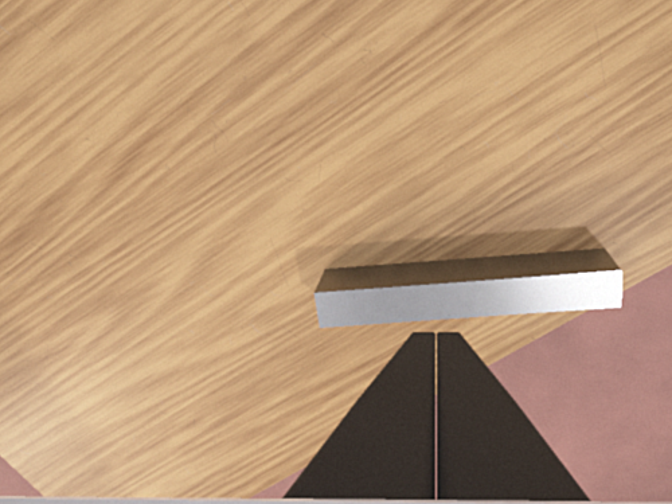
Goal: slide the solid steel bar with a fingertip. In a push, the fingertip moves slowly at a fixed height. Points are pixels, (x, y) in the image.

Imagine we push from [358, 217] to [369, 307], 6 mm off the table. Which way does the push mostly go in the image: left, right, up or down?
down

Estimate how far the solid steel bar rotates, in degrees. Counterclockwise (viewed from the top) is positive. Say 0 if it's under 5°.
22
